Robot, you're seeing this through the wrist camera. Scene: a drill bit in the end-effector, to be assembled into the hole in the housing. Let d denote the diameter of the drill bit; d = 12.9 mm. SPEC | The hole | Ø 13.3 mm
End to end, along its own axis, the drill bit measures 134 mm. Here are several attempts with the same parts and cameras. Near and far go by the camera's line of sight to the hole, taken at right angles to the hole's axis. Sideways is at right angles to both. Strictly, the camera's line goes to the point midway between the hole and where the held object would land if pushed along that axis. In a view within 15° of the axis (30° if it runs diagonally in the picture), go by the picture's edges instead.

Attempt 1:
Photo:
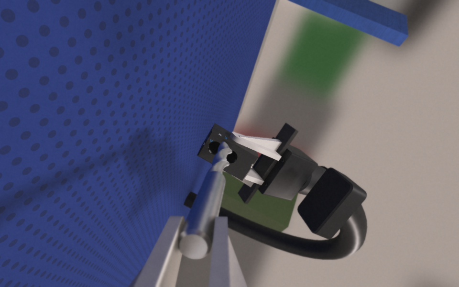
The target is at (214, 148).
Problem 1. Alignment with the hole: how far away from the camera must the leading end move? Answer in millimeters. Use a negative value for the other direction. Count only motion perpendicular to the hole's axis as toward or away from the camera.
4.9

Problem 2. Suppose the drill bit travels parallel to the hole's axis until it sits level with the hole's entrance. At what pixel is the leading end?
(226, 145)

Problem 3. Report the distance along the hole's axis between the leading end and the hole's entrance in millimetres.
Hard to tell at this size: probably 2 to 25 mm. A closer look would help.

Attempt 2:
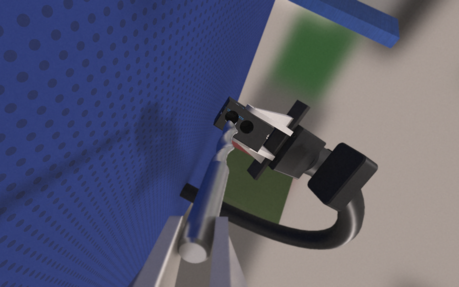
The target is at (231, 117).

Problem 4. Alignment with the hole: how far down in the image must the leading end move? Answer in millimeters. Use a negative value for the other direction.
-4.8

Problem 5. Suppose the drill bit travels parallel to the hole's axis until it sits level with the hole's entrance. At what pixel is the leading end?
(231, 122)

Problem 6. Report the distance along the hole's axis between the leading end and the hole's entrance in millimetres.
Hard to tell from nearly end-on: probably 13 to 36 mm. A side view would help.

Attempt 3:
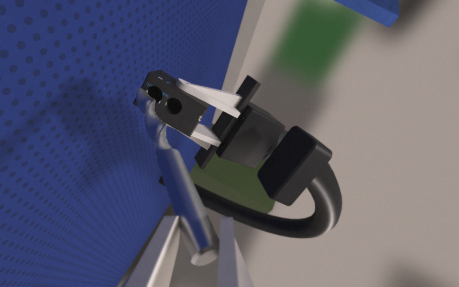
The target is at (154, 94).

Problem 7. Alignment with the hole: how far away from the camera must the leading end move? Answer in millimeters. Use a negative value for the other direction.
-6.1

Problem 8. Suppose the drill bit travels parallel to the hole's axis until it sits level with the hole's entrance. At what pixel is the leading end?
(145, 93)

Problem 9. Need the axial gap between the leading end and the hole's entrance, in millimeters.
3.7
